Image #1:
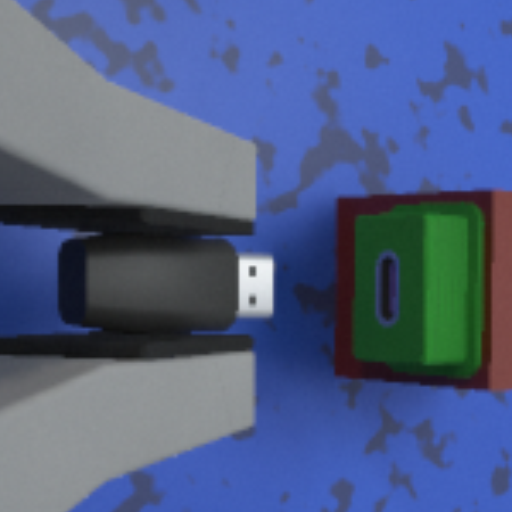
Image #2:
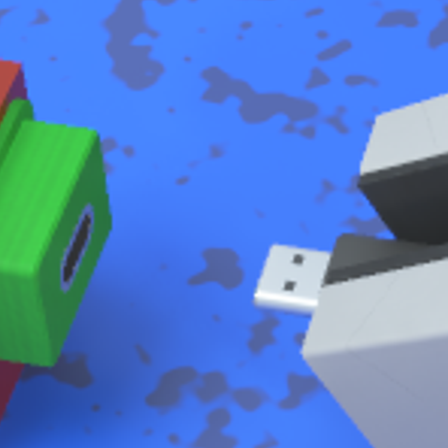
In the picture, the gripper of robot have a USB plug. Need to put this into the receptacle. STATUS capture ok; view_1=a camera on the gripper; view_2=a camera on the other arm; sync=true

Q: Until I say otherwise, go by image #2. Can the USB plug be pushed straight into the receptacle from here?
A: Yes. It's lined up and straight, so guide it straight in.
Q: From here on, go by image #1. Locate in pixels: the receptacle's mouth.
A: [387, 288]
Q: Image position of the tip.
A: [268, 286]
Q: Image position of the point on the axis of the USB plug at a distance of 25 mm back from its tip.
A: [78, 282]
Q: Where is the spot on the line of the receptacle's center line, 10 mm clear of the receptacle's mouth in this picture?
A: [331, 287]
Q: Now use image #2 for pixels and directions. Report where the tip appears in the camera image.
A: [263, 276]
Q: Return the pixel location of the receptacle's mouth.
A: [76, 247]
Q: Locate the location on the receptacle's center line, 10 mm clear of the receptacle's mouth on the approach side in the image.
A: [170, 261]
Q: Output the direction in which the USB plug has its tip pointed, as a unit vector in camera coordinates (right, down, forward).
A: [-0.98, -0.14, 0.13]
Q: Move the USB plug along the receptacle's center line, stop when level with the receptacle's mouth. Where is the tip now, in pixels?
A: [76, 247]
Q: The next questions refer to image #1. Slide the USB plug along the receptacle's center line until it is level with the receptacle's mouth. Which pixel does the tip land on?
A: [387, 288]
